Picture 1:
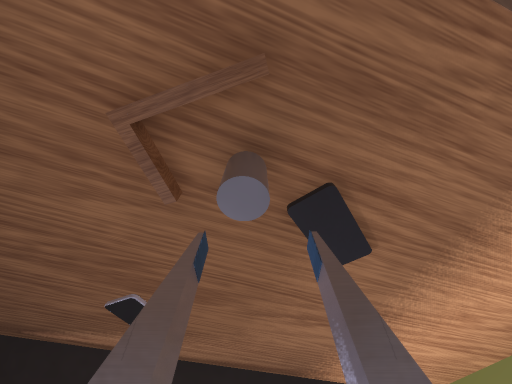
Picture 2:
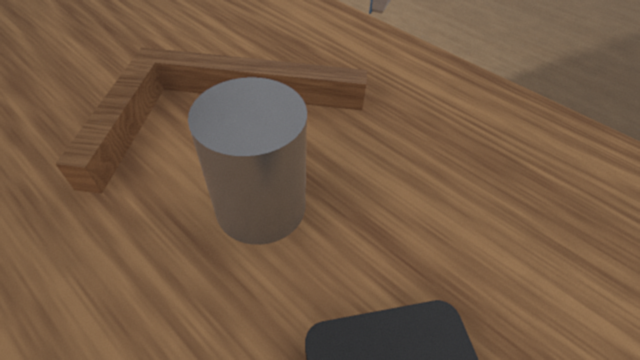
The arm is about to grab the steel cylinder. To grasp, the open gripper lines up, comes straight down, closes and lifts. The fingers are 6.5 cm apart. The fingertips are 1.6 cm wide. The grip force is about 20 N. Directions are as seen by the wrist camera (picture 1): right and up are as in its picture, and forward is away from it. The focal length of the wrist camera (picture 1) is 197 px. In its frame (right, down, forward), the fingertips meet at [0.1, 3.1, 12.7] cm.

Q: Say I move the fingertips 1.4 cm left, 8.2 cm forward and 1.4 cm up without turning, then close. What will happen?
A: It slips out as the fingers close.

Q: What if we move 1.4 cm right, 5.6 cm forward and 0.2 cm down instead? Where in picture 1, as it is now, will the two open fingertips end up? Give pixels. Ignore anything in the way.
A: [237, 227] and [307, 226]

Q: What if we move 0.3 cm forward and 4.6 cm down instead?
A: [208, 308] and [306, 308]

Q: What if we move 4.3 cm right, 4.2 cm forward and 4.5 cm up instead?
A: [269, 175] and [345, 175]

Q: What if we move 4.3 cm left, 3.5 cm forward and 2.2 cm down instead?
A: [165, 256] and [244, 256]

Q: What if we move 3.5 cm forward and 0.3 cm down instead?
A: [217, 233] and [296, 233]

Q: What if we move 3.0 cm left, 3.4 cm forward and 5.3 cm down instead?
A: [180, 294] and [260, 293]

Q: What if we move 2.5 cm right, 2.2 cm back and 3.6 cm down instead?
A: [244, 317] and [366, 317]

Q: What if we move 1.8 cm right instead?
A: [235, 239] and [336, 239]
